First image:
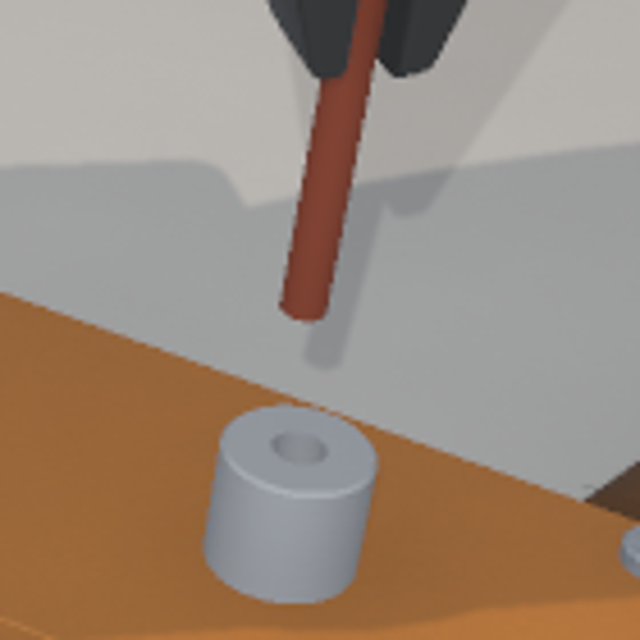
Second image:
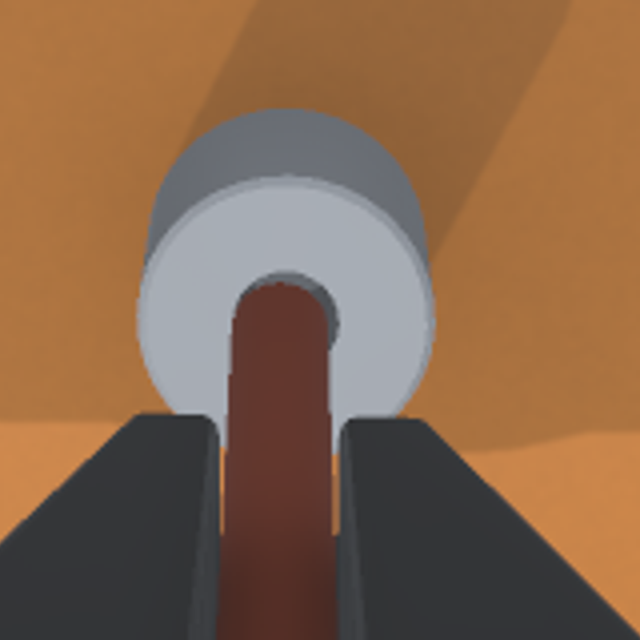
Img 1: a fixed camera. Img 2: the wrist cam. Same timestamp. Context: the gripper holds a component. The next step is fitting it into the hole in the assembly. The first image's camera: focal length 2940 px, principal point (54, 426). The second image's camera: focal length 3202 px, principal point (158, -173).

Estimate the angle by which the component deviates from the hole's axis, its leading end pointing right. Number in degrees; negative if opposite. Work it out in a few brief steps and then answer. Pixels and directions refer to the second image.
Leading end at (279, 328)
20 mm back along its center line: (278, 517)
If it were straight, that would be at (278, 508)
The difference has a component of 0.2 px right
At about 26.45 px/mm, that's 0.2 / 26.45 = 0.0 mm
Its back end leans asin(0.0 / 20) = 0° that way
So: 0

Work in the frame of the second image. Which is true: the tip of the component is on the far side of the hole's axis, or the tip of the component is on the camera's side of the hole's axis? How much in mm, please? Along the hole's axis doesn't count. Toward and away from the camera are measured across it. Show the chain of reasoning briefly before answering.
The second image: leading end at (279, 328), hole at (285, 322)
The first image: leading end at (303, 308), hole at (299, 448)
Let g be the gap along the axis, d the offset away from the second image's camera, and s the offset to the right in the second image
s ≈ -0.3 mm
In the second image it looks 0.3 mm out along the axis: 0.33 g + 0.94 d = 0.3
In the first image it looks 12.3 mm out along the axis: 0.83 g - 0.51 d + 0.23 s = 12.3
Solving: g = 12.4 mm, d = -4.0 mm
So: 4.0 mm to the camera's side

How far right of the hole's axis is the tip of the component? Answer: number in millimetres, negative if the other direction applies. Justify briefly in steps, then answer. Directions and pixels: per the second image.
Leading end at (279, 328), hole at (285, 322)
Gap along the axis ≈ 12.4 mm
Pushed straight in, it lands at (280, 240)
Its miss has a component of 5.8 px left
Scale that way ≈ 20.91 px/mm
Offset = 5.8 / 20.91 = 0.3 mm
So: -0.3

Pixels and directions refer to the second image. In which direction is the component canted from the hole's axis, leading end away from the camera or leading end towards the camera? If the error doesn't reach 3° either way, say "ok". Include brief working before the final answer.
Leading end at (279, 328)
20 mm back along its center line: (278, 517)
If it were straight, that would be at (278, 508)
The difference has a component of 9.2 px away from the camera
At about 25.1 px/mm, that's 9.2 / 25.1 = 0.4 mm
Its back end leans asin(0.4 / 20) = 1° that way, so its leading end points towards the camera
So: ok
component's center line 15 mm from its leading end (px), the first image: (330, 163)
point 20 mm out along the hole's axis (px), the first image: (334, 259)
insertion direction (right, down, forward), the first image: [-0.10, 0.82, 0.57]
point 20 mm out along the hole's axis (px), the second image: (285, 484)
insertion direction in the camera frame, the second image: [0.04, -0.18, 0.98]
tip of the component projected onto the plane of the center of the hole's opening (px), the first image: (282, 422)
